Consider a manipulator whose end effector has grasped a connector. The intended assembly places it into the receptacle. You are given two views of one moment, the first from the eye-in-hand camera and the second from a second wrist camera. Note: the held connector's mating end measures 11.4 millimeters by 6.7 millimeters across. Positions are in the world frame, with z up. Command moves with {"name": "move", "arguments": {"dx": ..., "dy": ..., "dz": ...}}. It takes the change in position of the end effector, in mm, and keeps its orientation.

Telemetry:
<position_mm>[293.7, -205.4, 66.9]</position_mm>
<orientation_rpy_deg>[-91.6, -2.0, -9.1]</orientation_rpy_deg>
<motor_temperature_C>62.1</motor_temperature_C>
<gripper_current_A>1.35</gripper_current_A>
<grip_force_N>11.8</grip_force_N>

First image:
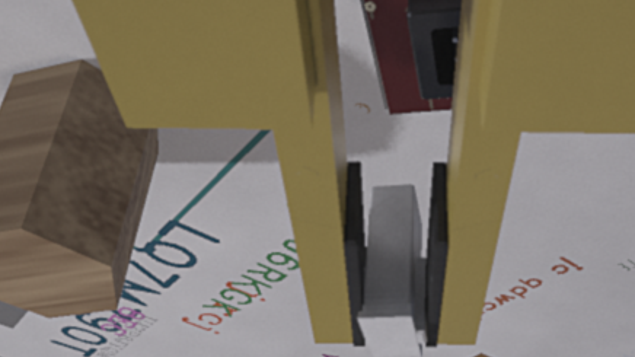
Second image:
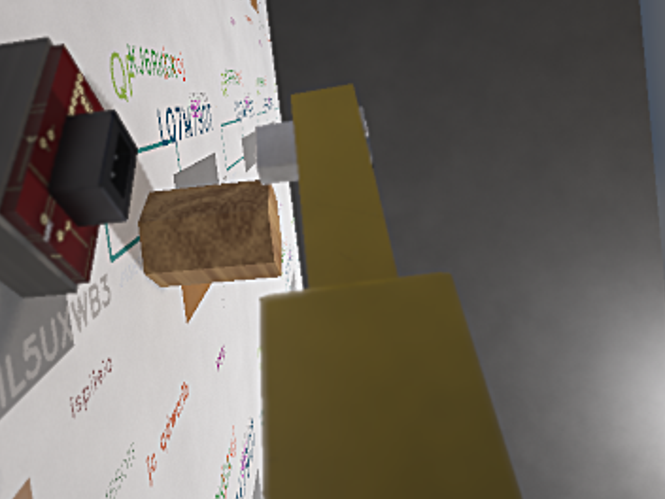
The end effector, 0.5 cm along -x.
{"name": "move", "arguments": {"dx": -5.0, "dy": 0.0, "dz": 0.0}}
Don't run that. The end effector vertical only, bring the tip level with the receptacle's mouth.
{"name": "move", "arguments": {"dx": 0.0, "dy": 0.0, "dz": -26.1}}
